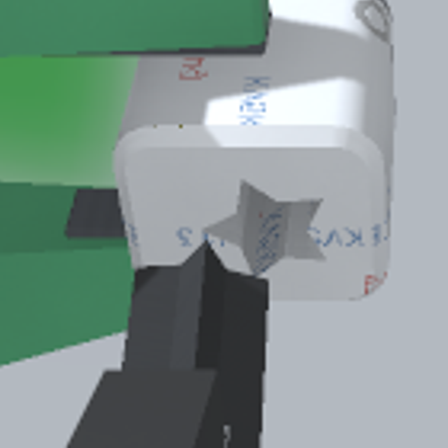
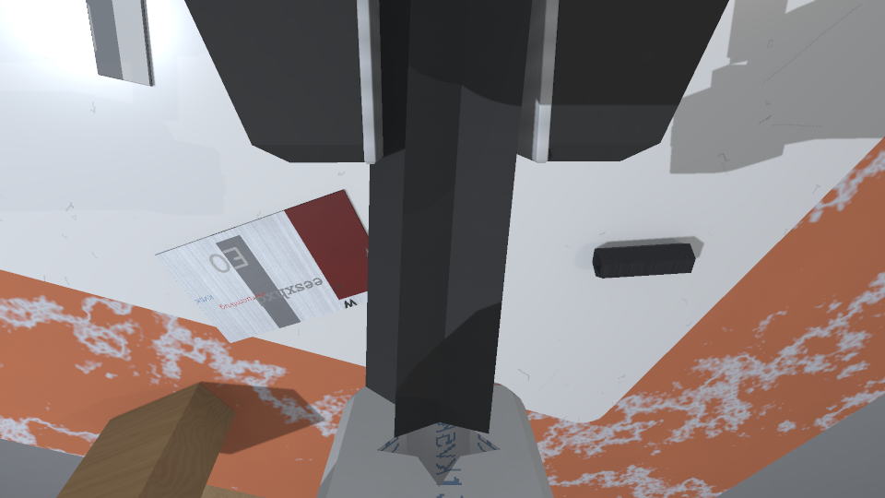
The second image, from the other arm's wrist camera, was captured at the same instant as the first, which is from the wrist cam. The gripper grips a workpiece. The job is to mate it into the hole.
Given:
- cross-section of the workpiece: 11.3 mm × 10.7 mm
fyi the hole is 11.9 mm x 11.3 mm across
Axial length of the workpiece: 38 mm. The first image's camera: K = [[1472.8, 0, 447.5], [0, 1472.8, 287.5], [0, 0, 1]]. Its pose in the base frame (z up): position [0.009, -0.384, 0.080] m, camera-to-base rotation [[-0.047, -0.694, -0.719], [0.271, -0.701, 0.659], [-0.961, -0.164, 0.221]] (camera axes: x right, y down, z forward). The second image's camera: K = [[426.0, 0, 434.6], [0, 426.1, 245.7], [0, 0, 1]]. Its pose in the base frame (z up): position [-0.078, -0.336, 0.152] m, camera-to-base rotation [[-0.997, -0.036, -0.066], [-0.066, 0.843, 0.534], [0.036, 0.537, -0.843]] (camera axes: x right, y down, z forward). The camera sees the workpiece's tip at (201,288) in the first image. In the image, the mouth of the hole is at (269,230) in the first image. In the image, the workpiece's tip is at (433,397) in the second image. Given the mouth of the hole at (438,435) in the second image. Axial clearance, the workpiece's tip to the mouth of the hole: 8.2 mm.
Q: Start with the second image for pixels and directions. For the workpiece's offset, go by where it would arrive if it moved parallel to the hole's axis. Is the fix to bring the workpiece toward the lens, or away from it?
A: Away from the lens, 5 mm.
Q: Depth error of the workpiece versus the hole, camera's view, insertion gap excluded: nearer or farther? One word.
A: nearer
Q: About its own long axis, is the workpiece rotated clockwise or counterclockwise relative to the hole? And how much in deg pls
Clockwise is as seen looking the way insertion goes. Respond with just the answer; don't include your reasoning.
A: clockwise, 29 degrees
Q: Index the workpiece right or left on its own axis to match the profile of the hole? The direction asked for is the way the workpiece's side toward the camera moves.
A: right
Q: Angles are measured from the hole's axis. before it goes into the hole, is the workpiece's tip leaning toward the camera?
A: yes
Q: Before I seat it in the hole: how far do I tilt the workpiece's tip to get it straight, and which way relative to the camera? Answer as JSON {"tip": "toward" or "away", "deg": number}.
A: {"tip": "away", "deg": 3}
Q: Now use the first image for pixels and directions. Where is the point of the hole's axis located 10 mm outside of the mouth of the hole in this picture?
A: (258,306)
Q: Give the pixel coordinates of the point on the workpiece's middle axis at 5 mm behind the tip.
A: (197,331)
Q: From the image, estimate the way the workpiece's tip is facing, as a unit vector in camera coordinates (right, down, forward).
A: [-0.05, -0.72, 0.69]
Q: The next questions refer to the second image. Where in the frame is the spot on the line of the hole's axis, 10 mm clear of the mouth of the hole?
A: (438,346)
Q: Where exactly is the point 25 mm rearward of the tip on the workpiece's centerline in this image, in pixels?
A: (453,78)
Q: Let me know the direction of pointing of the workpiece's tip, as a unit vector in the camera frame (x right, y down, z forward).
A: [-0.06, 0.97, 0.24]
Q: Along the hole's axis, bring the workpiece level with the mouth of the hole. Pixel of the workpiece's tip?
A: (434,475)
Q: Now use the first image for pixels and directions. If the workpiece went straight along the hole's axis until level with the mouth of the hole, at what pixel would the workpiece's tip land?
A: (212,226)
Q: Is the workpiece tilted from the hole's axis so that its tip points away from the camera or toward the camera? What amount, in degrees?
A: toward, 3 degrees
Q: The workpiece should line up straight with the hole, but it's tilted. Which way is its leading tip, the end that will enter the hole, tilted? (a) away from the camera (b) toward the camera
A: b
